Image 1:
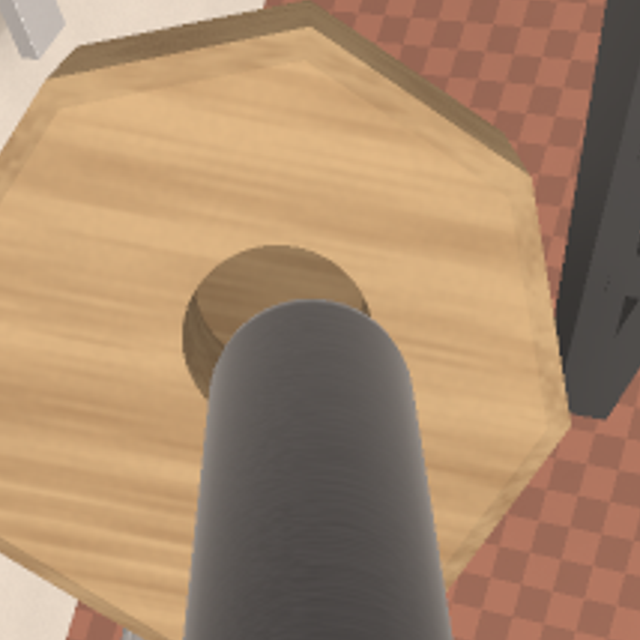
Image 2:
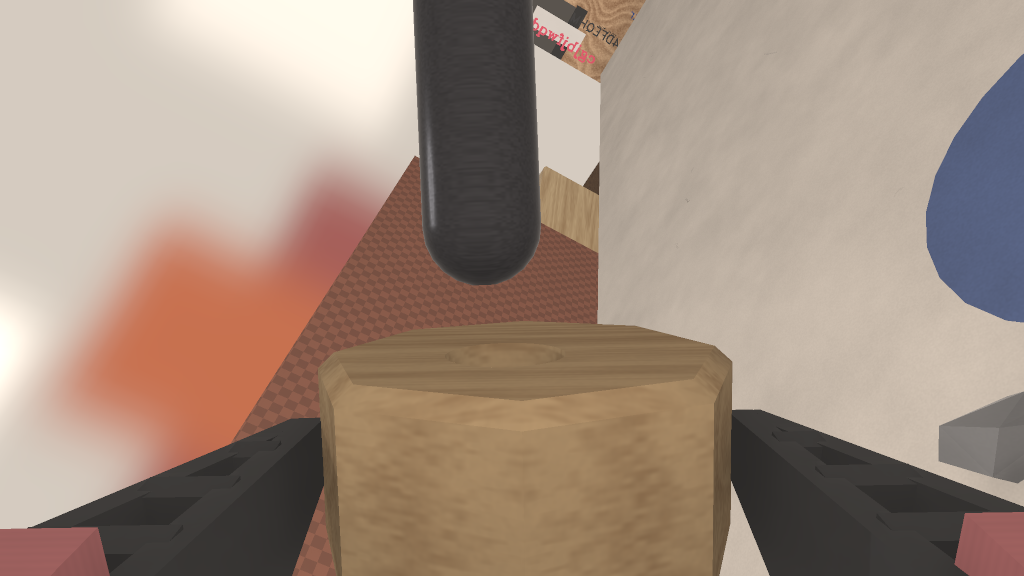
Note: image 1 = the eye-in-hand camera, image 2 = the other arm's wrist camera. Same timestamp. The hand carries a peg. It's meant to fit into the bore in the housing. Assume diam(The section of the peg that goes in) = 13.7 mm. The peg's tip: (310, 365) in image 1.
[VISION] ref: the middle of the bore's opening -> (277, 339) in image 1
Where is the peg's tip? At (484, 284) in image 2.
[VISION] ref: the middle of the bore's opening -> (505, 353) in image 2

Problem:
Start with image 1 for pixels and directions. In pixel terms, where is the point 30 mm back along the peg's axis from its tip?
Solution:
(315, 556)
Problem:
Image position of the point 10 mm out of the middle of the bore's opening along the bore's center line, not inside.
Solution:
(276, 377)
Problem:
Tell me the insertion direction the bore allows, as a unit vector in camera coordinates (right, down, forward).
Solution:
[0.00, -0.32, 0.95]
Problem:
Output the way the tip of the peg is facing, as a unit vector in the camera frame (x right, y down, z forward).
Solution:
[-0.01, -0.40, 0.92]
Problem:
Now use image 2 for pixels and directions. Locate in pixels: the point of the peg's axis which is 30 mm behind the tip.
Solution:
(473, 24)
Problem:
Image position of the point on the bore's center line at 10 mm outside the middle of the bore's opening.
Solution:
(503, 269)
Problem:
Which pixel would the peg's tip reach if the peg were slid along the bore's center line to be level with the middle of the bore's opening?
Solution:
(486, 355)
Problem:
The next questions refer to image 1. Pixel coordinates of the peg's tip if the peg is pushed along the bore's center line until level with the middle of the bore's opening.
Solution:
(309, 334)
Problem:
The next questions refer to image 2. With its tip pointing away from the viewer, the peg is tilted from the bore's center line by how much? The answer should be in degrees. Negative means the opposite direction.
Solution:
-5
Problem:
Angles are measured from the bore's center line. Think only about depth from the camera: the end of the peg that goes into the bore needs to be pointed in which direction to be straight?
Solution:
Away from the camera
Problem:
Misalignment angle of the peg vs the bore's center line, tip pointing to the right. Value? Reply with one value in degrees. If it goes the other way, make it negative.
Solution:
+1
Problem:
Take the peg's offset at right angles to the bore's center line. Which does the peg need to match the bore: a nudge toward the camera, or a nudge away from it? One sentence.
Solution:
It needs a nudge away from the camera.
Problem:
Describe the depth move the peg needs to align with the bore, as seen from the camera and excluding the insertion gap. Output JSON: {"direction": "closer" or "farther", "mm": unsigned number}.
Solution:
{"direction": "farther", "mm": 0.7}
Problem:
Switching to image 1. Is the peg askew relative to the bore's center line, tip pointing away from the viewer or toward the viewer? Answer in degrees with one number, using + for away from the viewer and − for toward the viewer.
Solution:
-5
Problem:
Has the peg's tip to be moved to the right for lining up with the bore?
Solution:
no
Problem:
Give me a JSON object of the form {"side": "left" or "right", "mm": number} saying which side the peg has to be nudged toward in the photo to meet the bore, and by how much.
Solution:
{"side": "left", "mm": 2.4}
